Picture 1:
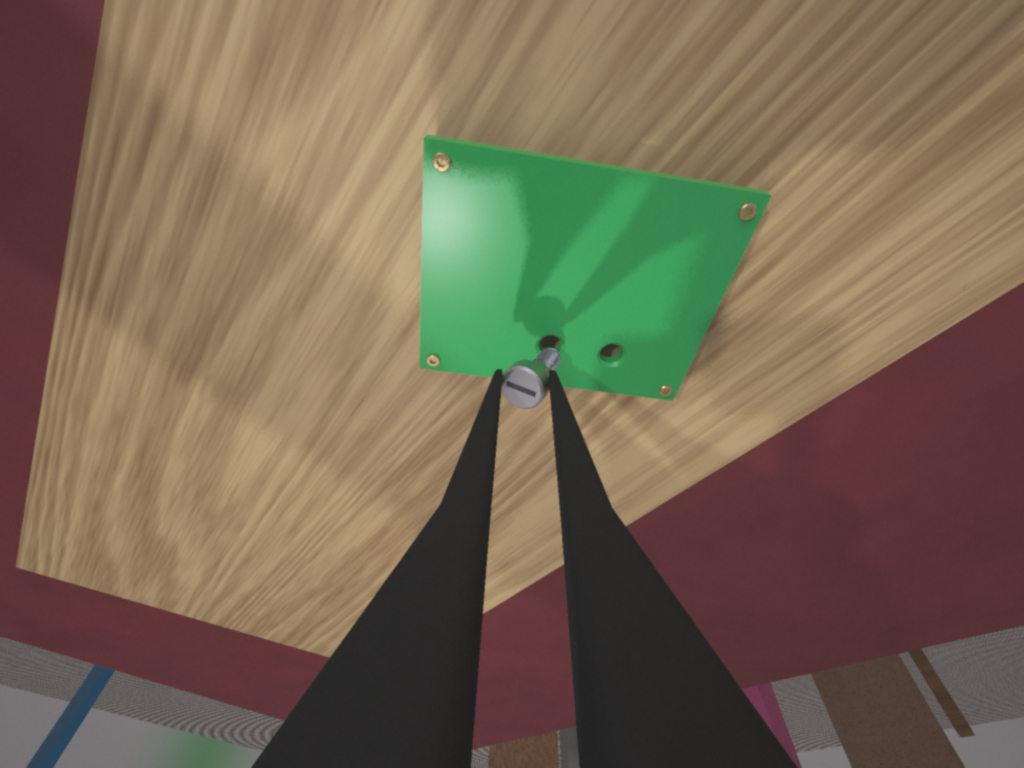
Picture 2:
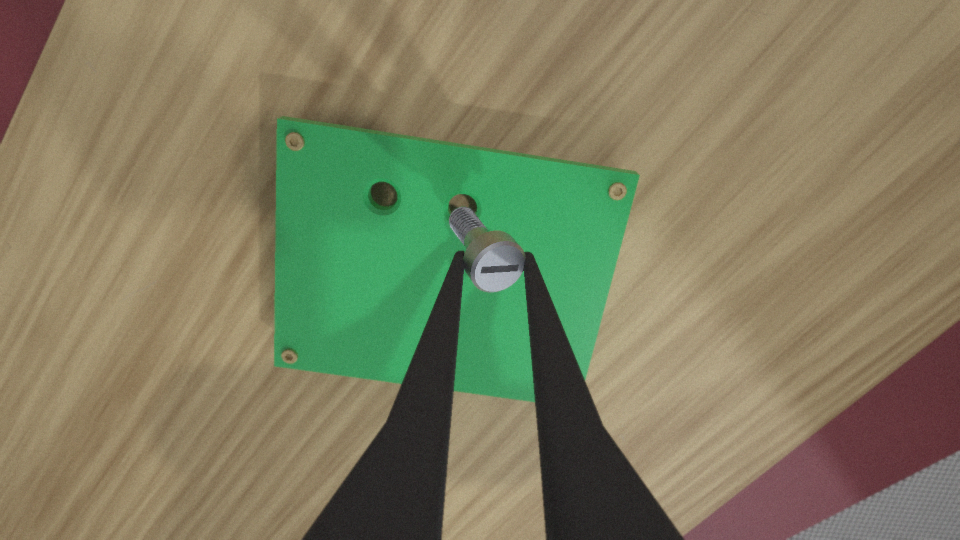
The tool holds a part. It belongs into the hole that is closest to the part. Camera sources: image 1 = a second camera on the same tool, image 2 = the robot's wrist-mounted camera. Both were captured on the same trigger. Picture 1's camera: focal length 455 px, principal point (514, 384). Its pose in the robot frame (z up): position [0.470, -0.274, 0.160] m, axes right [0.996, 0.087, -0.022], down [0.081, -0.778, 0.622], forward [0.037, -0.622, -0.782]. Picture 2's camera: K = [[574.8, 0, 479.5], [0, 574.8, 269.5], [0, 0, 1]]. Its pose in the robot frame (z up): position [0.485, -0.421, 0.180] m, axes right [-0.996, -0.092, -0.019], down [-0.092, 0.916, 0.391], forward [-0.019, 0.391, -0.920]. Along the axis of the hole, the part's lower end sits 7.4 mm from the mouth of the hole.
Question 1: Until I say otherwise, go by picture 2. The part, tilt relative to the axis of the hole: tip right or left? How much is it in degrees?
left, 25 degrees

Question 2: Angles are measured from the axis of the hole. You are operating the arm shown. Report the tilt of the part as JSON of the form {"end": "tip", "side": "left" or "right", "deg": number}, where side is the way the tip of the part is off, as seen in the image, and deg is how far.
{"end": "tip", "side": "left", "deg": 25}

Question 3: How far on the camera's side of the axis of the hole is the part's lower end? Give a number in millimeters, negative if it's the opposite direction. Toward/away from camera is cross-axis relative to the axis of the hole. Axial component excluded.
-0.4

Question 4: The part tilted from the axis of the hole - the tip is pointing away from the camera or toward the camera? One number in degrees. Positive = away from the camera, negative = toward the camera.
-8

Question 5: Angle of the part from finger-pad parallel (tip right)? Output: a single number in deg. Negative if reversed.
-23

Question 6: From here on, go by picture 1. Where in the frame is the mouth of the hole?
(550, 347)

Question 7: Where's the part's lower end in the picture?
(551, 357)

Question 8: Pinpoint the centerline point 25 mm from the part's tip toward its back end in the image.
(524, 385)

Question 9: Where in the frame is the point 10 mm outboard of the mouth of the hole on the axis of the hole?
(551, 362)

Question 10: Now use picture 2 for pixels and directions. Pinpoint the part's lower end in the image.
(461, 218)

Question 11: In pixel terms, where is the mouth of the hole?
(462, 209)

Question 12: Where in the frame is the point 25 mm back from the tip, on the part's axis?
(495, 263)

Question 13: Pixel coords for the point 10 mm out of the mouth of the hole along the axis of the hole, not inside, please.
(460, 219)

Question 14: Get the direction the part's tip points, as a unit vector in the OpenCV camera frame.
[-0.38, -0.53, 0.76]

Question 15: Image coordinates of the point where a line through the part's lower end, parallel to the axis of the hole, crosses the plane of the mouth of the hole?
(462, 210)

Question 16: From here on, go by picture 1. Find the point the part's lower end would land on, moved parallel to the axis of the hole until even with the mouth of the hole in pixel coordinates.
(550, 346)

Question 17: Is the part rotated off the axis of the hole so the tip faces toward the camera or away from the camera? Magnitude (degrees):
away, 14 degrees
